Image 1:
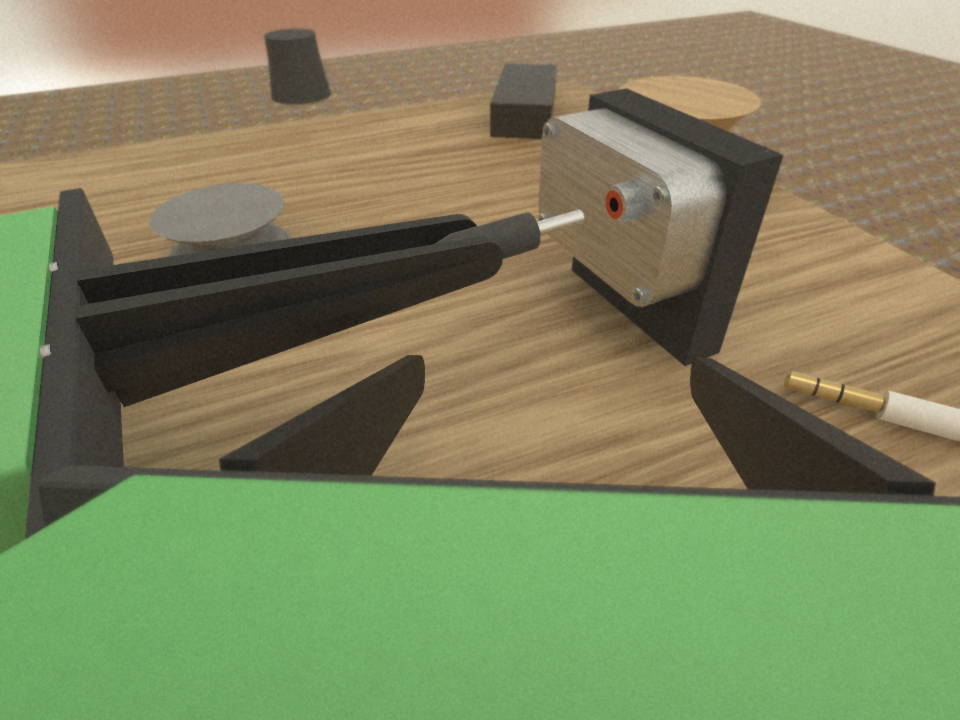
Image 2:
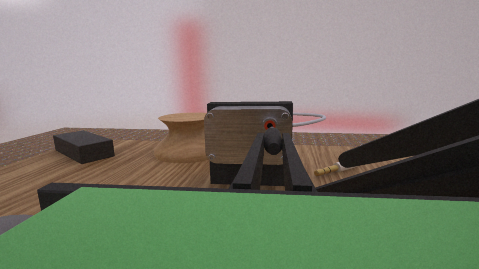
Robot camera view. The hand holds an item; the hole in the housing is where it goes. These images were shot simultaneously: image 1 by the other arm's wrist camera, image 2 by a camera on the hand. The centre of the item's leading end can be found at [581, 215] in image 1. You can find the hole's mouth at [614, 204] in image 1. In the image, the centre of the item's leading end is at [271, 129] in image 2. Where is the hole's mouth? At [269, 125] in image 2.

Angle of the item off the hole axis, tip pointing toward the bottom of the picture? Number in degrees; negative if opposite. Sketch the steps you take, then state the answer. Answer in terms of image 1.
Tip at [581, 215]
20 mm back along its center line: [524, 232]
If it were straight, that would be at [523, 230]
The difference has a component of 2.1 px toward the bottom of the picture
At about 3.53 px/mm, that's 2.1 / 3.53 = 0.6 mm
Its rear end leans asin(0.6 / 20) = 2° that way, so its tip points toward the top of the picture
Final answer: -2
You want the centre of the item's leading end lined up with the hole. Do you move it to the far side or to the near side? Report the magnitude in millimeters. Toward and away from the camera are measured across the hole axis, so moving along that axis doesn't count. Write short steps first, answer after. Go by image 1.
Tip at [581, 215], hole at [614, 204]
Gap along the axis ≈ 13.1 mm
Pushed straight in, it lands at [617, 206]
Its miss has a component of 2.8 px to the near side
Scale that way ≈ 1.97 px/mm
Offset = 2.8 / 1.97 = 1.4 mm
Final answer: 1.4 mm to the far side
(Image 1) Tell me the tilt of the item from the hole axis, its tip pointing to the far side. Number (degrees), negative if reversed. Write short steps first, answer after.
If it were straight, the item would be seen about 57° from end-on
It's seen about 57° from end-on
Its rear end leans 57 - 57 = 0°
Final answer: 0
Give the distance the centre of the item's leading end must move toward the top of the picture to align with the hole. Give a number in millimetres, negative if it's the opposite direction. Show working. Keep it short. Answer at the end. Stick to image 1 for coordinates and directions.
Tip at [581, 215], hole at [614, 204]
Gap along the axis ≈ 13.1 mm
Pushed straight in, it lands at [617, 206]
Its miss has a component of 2.5 px toward the bottom of the picture
Scale that way ≈ 3.31 px/mm
Offset = 2.5 / 3.31 = 0.8 mm
Final answer: 0.8
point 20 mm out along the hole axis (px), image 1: [559, 218]
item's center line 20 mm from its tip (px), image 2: [272, 136]
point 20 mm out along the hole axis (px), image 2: [269, 131]
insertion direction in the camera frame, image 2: [0.12, -0.23, 0.97]
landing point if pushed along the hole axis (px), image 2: [271, 125]
